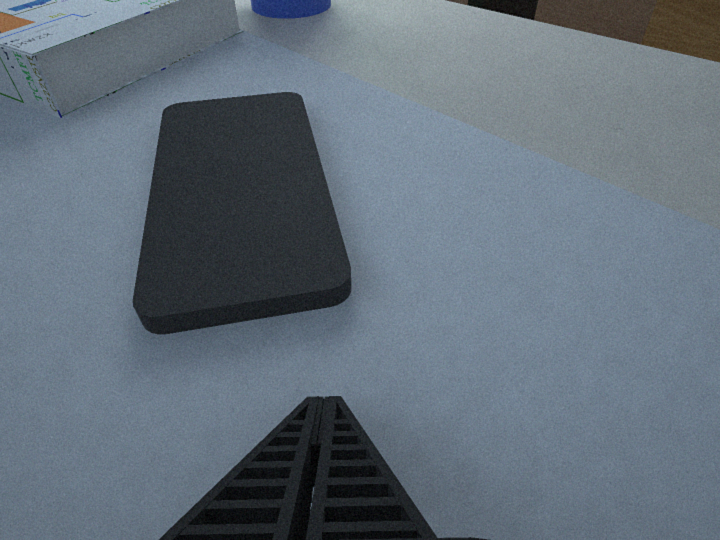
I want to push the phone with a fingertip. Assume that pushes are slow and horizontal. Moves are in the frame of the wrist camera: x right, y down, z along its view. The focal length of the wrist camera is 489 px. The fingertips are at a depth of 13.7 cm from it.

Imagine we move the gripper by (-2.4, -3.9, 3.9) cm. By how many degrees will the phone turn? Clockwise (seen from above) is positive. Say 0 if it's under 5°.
0

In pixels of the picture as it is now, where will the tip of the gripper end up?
(266, 275)
